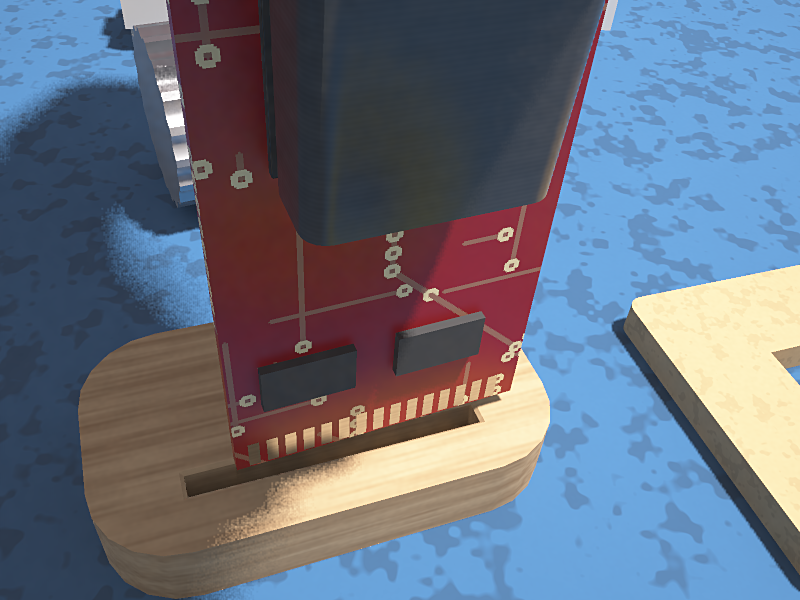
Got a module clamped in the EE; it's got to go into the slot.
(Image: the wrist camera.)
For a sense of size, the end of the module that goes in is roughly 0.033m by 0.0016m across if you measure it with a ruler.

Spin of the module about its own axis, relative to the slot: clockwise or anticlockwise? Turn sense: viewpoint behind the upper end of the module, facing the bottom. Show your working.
Across its bottom, its midline runs from (235, 465) to (506, 386)
Matched to the slot, that would run from (233, 459) to (509, 391)
So it's rolled about 3° anticlockwise
=> Anticlockwise
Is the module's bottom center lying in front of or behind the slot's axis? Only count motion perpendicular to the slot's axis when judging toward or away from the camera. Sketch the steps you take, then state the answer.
Bottom at (379, 423), slot at (338, 445)
Gap along the axis ≈ 1.8 mm
Pushed straight in, it lands at (378, 433)
Its miss has a component of 14.0 px away from the viewer
Scale that way ≈ 7.22 px/mm
Offset = 14.0 / 7.22 = 1.9 mm
=> Behind
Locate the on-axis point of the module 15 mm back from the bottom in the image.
(385, 333)
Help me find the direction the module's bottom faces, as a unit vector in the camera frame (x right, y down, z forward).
[-0.06, 0.72, 0.69]
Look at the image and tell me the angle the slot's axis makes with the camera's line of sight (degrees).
35°
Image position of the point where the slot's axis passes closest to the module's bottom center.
(338, 436)
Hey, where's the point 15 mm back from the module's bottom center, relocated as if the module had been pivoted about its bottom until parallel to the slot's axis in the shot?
(385, 333)
